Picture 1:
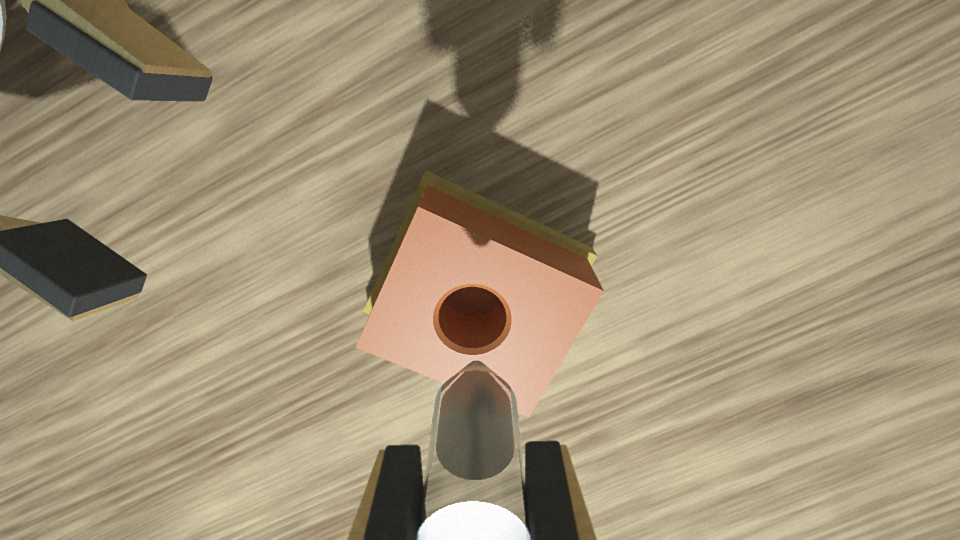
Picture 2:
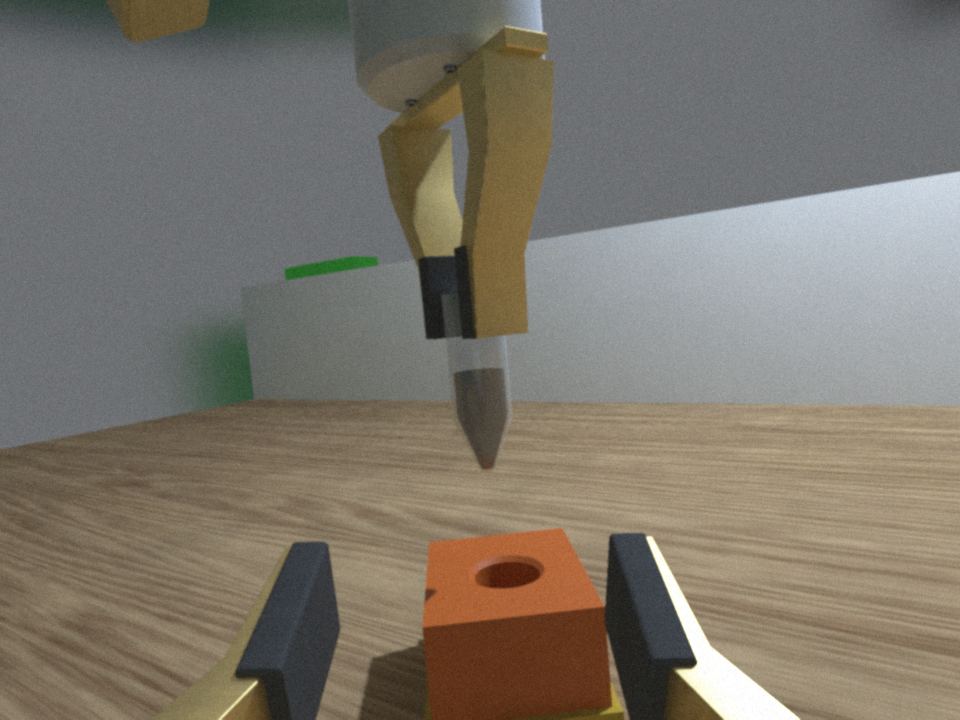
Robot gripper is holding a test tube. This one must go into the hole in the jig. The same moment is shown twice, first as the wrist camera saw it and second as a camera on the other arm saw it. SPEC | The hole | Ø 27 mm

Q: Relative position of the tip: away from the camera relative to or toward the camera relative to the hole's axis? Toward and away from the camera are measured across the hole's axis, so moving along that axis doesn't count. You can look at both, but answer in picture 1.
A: Toward
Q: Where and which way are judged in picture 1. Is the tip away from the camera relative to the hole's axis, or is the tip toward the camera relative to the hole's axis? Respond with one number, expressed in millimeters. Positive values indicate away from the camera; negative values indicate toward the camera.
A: -4
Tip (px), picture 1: (476, 368)
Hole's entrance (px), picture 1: (472, 320)
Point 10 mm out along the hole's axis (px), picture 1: (471, 331)
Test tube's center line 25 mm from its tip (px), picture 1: (475, 414)
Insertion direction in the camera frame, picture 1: [0.00, -0.36, 0.93]
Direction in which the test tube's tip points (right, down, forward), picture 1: [0.00, -0.36, 0.93]
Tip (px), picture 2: (487, 469)
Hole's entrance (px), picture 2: (506, 571)
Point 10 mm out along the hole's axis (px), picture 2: (504, 547)
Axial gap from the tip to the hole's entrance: 43 mm
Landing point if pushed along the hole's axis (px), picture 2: (496, 571)
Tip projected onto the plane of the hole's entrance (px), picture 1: (477, 312)
